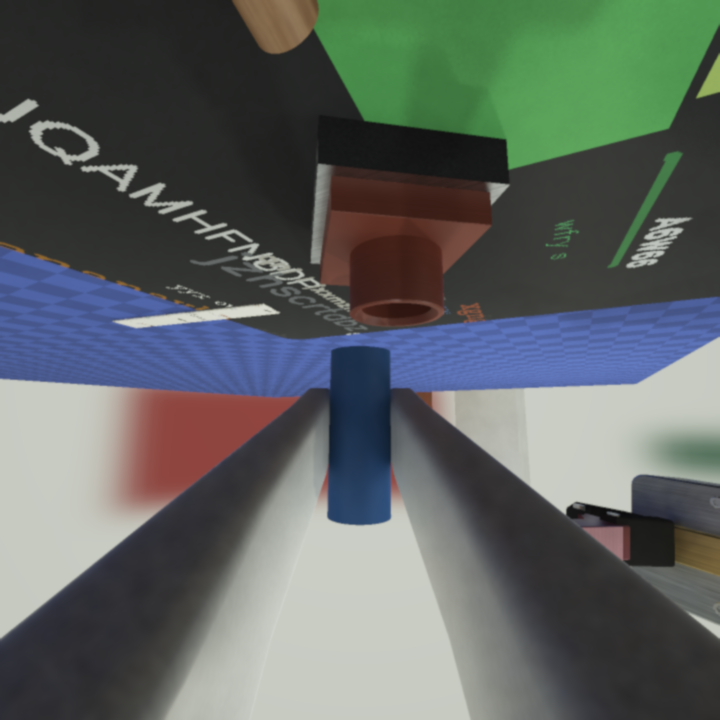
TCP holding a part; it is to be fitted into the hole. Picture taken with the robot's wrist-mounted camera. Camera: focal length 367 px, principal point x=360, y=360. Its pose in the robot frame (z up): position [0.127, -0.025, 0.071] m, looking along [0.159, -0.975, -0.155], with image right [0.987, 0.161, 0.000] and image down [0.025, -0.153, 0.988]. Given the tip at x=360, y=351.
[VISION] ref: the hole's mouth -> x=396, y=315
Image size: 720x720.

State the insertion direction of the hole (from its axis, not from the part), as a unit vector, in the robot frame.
[0.00, 0.00, -1.00]

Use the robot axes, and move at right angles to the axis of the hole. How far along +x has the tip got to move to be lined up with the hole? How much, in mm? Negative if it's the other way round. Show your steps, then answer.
Move right ≈ 11.4 mm, along [0.98, 0.21, 0.00]
Move farther from the camera ≈ -13.2 mm, along [0.21, -0.98, 0.00]
x: 11.4 × 0.98 + -13.2 × 0.21 = 8.4 mm
Final answer: 8.4

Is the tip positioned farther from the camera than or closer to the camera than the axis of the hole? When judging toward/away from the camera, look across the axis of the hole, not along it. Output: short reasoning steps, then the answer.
Tip at x=360, y=351, hole at x=396, y=315
Gap along the axis ≈ 8.7 mm
Pushed straight in, it lands at x=360, y=326
Its miss has a component of 10.7 px farther from the camera
Scale that way ≈ 0.81 px/mm
Offset = 10.7 / 0.81 = 13.2 mm
Final answer: farther

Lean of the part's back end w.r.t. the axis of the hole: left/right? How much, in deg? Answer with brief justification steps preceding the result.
Tip at x=360, y=351
50 mm back along its center line: x=359, y=509
If it were straight, that would be at x=360, y=509
The difference has a component of 1.4 px left
At about 3.2 px/mm, that's 1.4 / 3.2 = 0.4 mm
Its back end leans asin(0.4 / 50) = 0° that way
Final answer: 0°

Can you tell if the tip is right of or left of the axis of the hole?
left

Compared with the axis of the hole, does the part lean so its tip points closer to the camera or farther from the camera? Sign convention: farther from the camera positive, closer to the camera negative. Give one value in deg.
1

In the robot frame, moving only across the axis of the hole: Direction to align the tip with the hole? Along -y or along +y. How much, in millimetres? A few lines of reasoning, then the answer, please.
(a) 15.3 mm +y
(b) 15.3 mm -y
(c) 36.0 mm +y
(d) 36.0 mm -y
Move right ≈ 11.4 mm, along [0.98, 0.21, 0.00]
Move farther from the camera ≈ -13.2 mm, along [0.21, -0.98, 0.00]
y: 11.4 × 0.21 + -13.2 × -0.98 = 15.3 mm
Final answer: a

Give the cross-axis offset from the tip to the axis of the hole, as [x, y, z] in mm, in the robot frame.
[8.4, 15.3, 0.0]
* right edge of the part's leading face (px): x=390, y=351
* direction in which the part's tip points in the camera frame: [0.01, -0.99, 0.17]
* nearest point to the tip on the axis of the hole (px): x=396, y=343
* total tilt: 1°
